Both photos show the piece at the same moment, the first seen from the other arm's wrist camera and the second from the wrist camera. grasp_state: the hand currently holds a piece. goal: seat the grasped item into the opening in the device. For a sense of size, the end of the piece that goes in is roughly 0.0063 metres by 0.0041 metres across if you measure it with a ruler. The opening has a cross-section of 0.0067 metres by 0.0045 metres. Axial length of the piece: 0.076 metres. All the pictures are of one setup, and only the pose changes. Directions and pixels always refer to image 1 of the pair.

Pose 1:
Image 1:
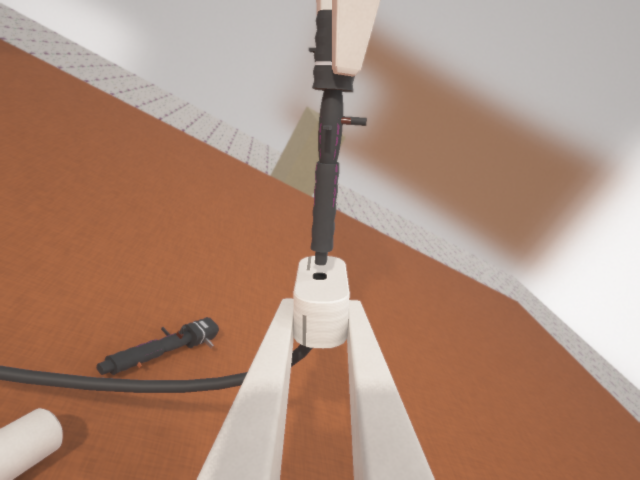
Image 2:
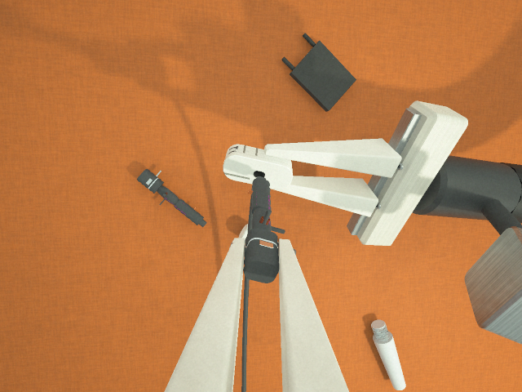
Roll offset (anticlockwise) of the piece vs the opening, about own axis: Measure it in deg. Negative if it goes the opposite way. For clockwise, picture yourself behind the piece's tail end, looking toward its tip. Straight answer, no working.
-6.8
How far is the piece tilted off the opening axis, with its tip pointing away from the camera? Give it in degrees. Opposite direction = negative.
1.8
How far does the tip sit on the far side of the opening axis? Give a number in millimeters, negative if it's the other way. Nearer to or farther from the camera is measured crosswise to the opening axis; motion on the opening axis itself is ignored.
-1.4
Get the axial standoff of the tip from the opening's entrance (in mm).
5.8

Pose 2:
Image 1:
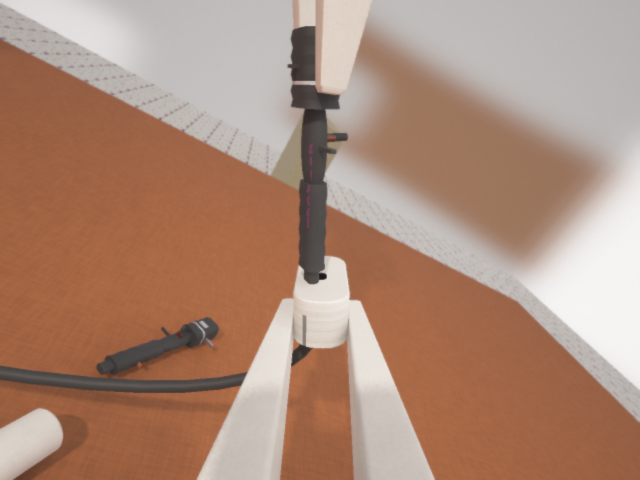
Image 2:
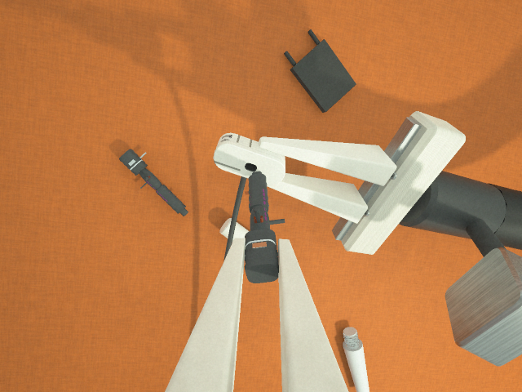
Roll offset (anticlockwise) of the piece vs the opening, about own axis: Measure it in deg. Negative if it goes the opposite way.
27.7
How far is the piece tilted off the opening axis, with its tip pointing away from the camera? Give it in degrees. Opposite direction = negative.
5.4
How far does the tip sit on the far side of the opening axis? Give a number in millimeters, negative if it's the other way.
-5.0
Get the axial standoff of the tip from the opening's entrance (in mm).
0.4

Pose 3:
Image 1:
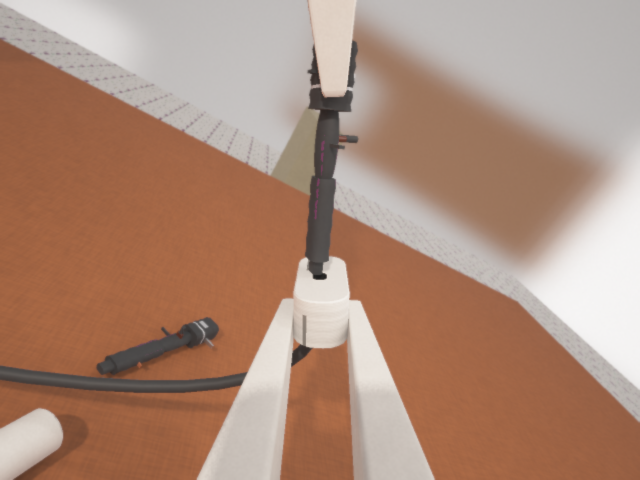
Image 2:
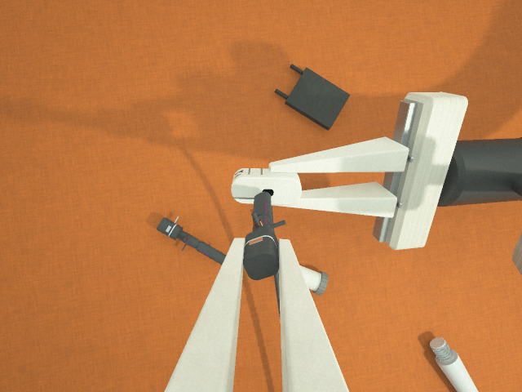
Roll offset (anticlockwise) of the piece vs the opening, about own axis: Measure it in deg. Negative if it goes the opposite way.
22.8
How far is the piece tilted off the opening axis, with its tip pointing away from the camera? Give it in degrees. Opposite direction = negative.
0.2
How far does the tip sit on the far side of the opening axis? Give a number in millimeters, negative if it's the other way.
3.3
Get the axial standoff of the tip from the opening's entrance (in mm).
0.3

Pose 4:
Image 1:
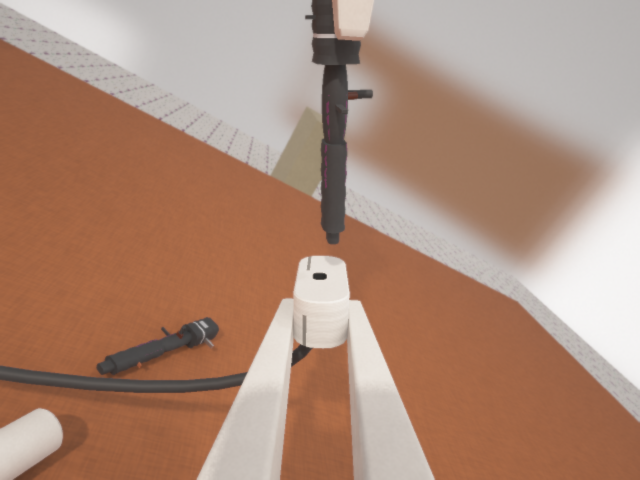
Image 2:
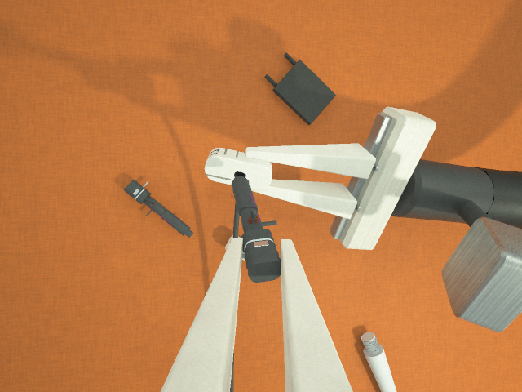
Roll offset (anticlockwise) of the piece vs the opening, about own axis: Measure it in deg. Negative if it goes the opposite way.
11.5
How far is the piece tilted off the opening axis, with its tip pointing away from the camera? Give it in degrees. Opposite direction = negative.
13.3
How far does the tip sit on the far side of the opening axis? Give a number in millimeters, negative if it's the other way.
0.2
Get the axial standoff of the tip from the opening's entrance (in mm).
13.5

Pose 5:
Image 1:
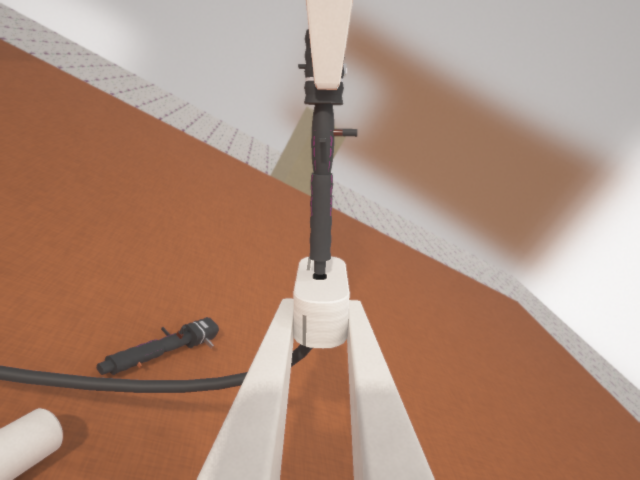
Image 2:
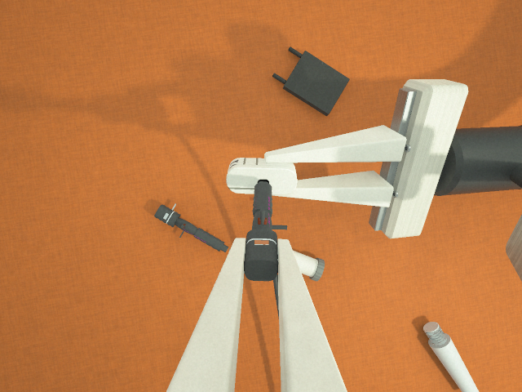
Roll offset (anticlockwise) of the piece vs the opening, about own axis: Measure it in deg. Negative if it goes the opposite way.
0.0
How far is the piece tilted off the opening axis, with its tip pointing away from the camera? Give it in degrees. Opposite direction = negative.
0.0
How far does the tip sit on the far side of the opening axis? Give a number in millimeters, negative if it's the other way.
0.0
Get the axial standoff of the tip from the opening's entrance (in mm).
1.9
